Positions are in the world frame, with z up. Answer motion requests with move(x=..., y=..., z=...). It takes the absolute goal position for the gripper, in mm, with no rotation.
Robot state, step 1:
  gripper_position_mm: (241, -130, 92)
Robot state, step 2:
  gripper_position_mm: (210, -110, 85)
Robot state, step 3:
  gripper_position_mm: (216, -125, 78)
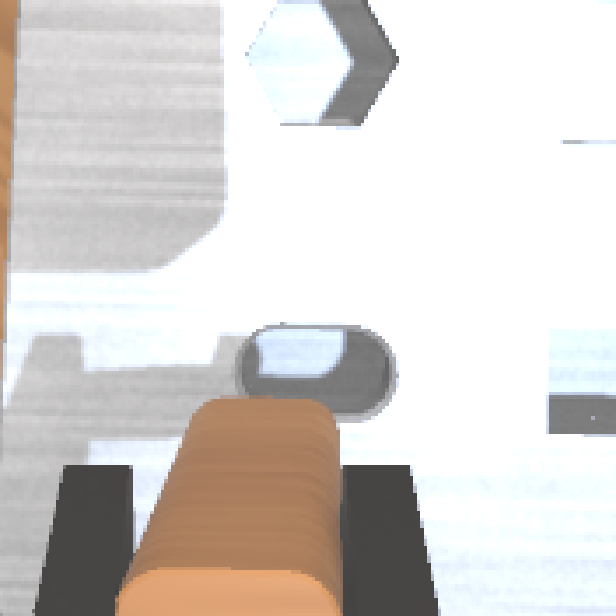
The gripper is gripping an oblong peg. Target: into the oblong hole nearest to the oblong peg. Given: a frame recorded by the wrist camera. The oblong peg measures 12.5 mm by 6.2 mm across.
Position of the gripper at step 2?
(210, -110, 85)
